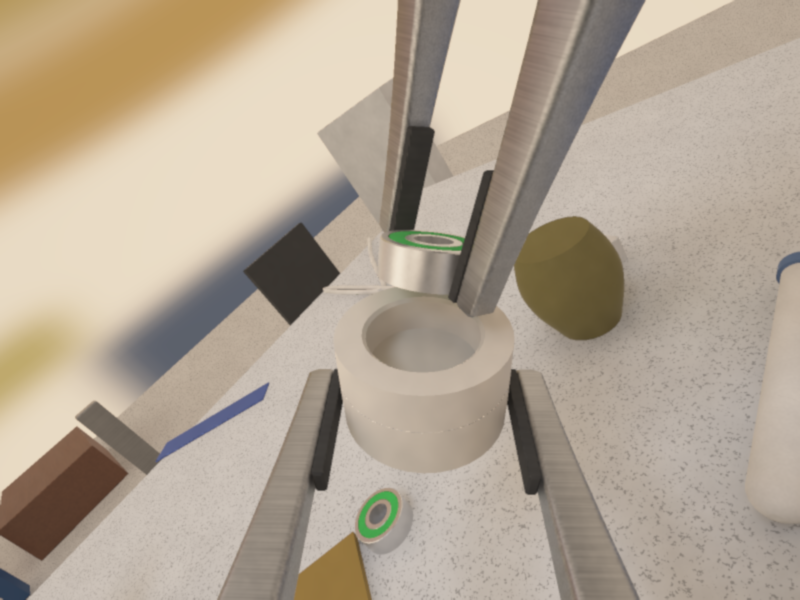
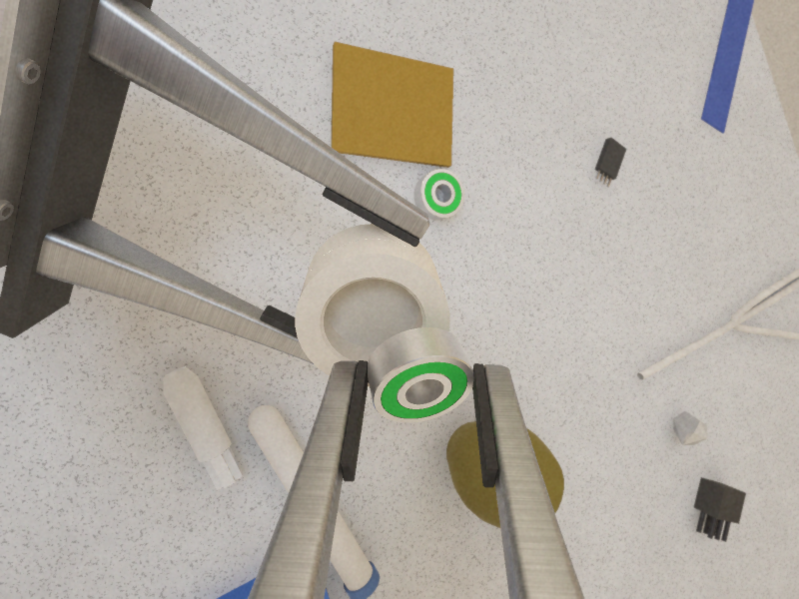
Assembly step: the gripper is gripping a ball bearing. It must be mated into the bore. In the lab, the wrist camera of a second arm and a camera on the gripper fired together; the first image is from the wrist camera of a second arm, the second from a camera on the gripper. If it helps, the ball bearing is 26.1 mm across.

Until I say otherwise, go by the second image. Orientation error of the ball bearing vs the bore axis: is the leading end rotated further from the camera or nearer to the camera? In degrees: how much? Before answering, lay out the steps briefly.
Leading end at (415, 363)
10 mm back along its center line: (425, 393)
If it were straight, that would be at (419, 387)
The difference has a component of 8.0 px further from the camera
At about 3.23 px/mm, that's 8.0 / 3.23 = 2.5 mm
Its rear end leans asin(2.5 / 10) = 14° that way, so its leading end points nearer to the camera
=> 14° nearer
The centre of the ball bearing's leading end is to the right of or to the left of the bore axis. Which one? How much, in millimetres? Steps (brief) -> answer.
Leading end at (415, 363), bore at (373, 325)
Gap along the axis ≈ 6.0 mm
Pushed straight in, it lands at (413, 350)
Its miss has a component of 37.6 px to the right
Scale that way ≈ 3.69 px/mm
Offset = 37.6 / 3.69 = 10.2 mm
=> 10.2 mm right
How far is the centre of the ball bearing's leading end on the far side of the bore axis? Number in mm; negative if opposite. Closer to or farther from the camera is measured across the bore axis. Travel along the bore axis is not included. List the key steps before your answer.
The second image: leading end at (415, 363), bore at (373, 325)
The first image: leading end at (429, 277), bore at (422, 330)
Let g be the gap along the axis, d the offset away from the second image's camera, and s the offset to the right in the second image
s ≈ 10.2 mm
In the second image it looks 10.1 mm out along the axis: 0.51 g + 0.86 d - 0.07 s = 10.1
In the first image it looks 13.0 mm out along the axis: 0.79 g + 0.34 d + 0.51 s = 13.0
Solving: g = 6.0 mm, d = 9.0 mm
=> +9.0
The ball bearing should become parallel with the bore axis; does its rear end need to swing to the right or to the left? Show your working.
Leading end at (415, 363)
10 mm back along its center line: (425, 393)
If it were straight, that would be at (419, 387)
The difference has a component of 5.6 px to the right
At about 4.09 px/mm, that's 5.6 / 4.09 = 1.4 mm
Its rear end leans asin(1.4 / 10) = 8° that way, so its leading end points to the left
=> left
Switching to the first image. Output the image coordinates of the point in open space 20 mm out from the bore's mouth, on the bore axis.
(421, 252)
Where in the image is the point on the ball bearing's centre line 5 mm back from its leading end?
(431, 258)
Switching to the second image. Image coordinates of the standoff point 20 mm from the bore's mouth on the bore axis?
(374, 371)
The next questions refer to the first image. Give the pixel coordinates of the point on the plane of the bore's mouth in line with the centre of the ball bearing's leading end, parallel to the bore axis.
(429, 297)
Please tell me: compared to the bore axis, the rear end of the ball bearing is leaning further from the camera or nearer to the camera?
further
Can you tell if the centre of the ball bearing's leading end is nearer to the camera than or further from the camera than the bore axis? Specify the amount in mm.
13.5 mm further
